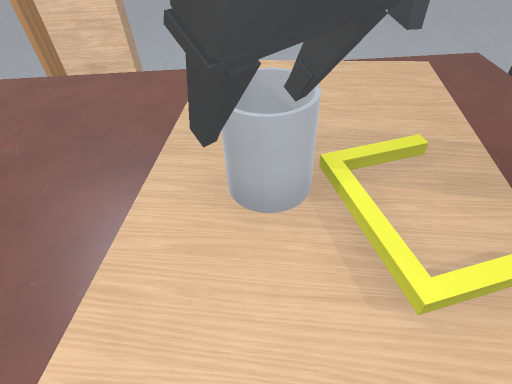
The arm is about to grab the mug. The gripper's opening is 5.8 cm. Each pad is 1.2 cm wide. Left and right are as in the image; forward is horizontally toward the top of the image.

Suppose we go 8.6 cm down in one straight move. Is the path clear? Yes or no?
No
